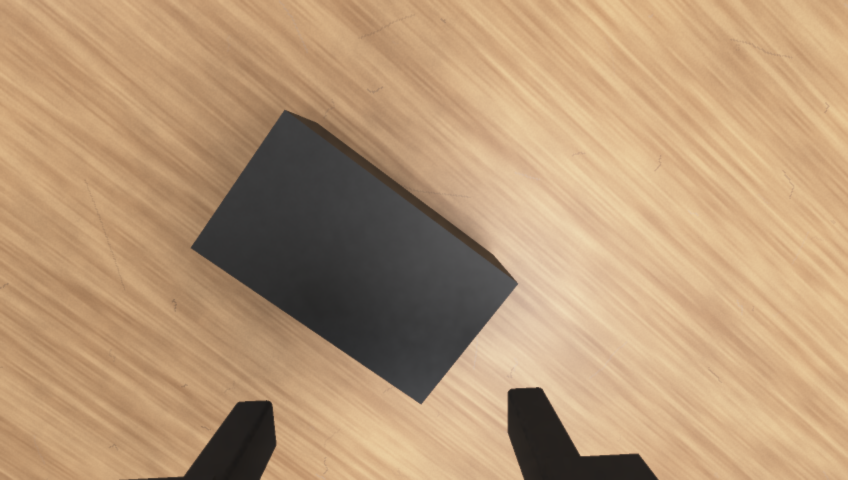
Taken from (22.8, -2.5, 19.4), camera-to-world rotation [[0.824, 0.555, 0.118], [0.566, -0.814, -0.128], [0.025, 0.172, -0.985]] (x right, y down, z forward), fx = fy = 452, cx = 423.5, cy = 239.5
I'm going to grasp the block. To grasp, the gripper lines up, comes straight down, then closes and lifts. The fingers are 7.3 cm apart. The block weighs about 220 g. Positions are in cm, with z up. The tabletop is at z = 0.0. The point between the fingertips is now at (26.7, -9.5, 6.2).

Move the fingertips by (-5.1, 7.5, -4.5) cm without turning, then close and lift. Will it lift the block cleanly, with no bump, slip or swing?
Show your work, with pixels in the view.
Open fingertips: (297, 134) and (490, 126)
Their height above the table: 1.8 cm
Way in: a finger hits the block at (271, 151).
Answer: No

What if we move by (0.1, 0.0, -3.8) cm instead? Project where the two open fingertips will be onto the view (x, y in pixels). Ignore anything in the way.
(306, 369) and (489, 361)

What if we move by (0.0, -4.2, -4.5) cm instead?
(255, 437) and (427, 428)

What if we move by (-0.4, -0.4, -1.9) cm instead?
(275, 394) and (480, 384)

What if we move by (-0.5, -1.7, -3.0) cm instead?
(263, 405) and (453, 395)
